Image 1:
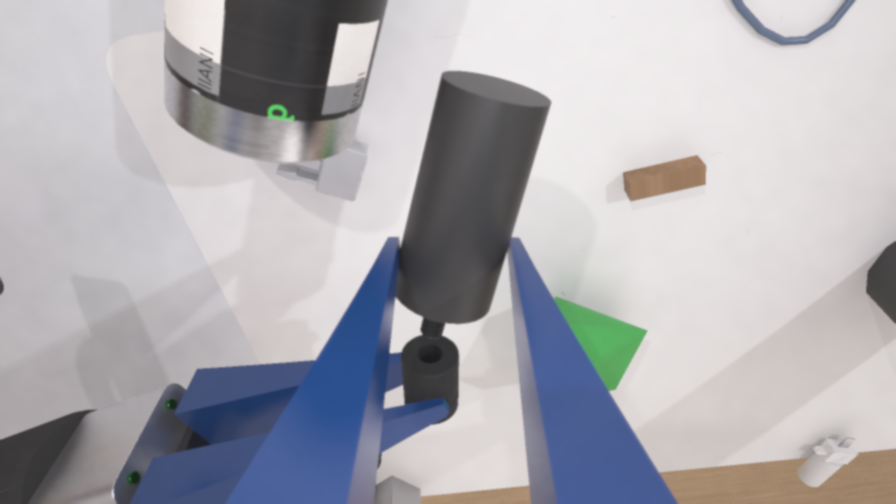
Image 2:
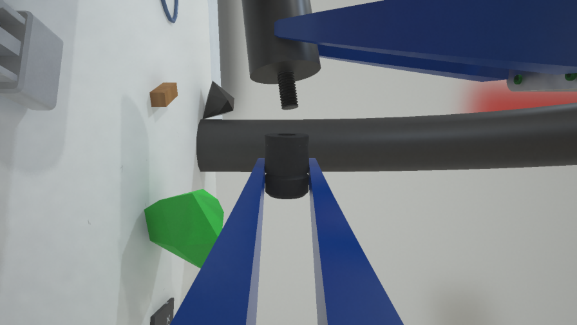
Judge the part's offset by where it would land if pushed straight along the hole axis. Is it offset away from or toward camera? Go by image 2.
Away
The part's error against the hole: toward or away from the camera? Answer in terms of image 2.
Away
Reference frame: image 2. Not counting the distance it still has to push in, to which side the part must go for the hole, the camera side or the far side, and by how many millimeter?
To the camera side, 0.7 mm.
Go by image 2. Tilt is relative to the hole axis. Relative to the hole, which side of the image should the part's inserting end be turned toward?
Left
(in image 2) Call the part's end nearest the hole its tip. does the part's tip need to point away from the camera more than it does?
yes
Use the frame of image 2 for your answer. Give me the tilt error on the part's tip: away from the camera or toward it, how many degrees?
Toward the camera, 13.0°
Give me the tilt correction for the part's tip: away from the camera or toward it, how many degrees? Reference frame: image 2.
Away from the camera, 13.0°
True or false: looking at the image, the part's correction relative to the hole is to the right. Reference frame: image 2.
False
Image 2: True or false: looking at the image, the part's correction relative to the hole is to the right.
False
